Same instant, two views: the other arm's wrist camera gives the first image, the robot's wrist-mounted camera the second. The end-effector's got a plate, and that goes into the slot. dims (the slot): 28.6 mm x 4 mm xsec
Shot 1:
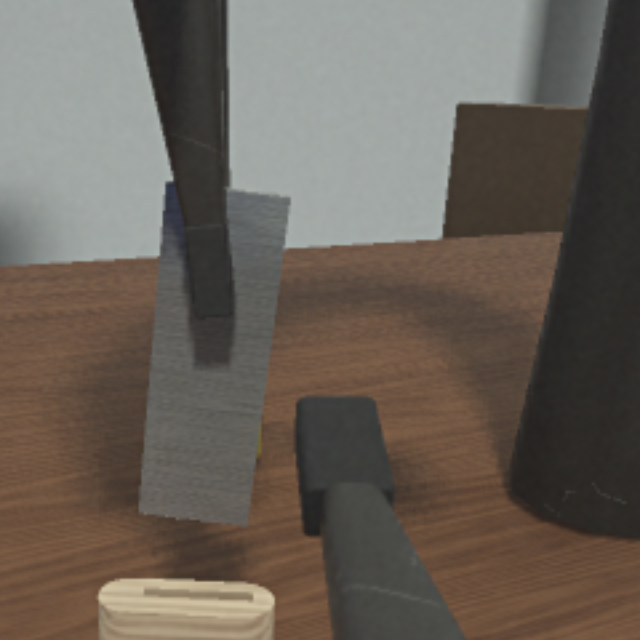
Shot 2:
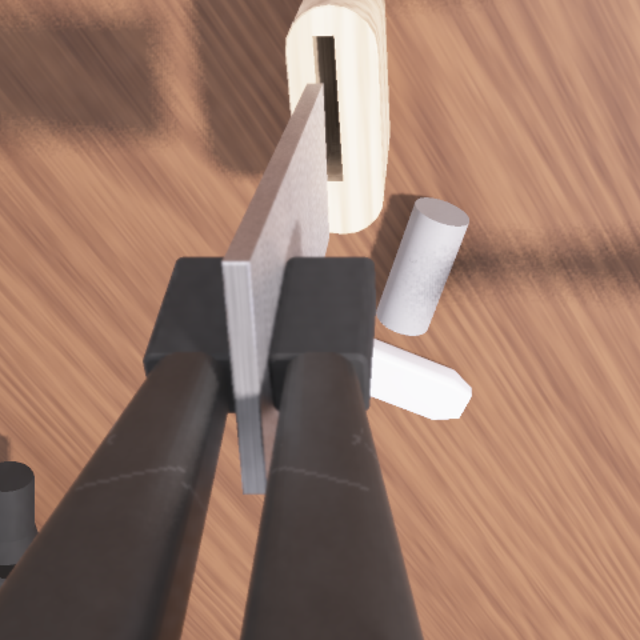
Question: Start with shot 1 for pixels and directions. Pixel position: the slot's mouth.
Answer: [198, 594]

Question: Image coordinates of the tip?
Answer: [193, 518]

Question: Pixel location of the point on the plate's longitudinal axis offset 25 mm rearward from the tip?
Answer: [203, 425]

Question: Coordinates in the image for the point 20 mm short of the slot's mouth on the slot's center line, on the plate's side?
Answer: [199, 524]

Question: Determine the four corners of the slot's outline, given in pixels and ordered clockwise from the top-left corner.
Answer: [144, 587], [253, 592], [253, 600], [142, 595]

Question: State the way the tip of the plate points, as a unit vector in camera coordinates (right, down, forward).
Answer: [-0.11, 0.92, 0.38]

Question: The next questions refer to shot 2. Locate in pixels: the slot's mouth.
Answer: [328, 111]

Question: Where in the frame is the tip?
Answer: [318, 161]

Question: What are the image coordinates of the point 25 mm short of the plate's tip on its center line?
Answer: [303, 209]

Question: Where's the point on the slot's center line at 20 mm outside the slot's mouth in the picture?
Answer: [318, 148]

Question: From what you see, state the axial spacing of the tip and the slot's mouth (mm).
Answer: 22 mm

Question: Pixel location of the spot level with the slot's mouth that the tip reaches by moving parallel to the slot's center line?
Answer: [329, 119]

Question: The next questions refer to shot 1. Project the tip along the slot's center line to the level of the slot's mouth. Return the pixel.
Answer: [191, 594]

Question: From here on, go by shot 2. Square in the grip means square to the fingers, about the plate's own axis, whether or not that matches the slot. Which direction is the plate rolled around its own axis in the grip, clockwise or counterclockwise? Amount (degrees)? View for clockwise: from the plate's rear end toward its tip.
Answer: 0.0 degrees

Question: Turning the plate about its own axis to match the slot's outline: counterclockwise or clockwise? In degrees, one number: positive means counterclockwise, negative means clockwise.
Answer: 1.1

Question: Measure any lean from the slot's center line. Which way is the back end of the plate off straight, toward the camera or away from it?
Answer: Toward the camera, by 4.7°.

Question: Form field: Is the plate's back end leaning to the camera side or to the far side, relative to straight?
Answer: The back end leans 4.7° to the camera side.

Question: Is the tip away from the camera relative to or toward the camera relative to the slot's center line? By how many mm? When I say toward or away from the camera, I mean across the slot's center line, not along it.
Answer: away, 2 mm

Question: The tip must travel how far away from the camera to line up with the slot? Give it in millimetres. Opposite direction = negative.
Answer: -2
